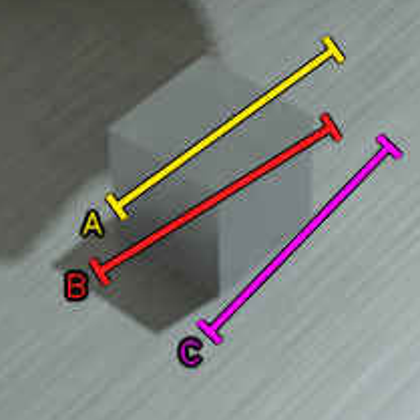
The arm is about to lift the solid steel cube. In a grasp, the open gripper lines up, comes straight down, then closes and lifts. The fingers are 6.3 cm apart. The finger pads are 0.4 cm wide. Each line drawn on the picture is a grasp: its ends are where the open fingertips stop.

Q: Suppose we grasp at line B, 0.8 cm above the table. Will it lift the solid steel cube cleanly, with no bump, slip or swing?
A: Yes
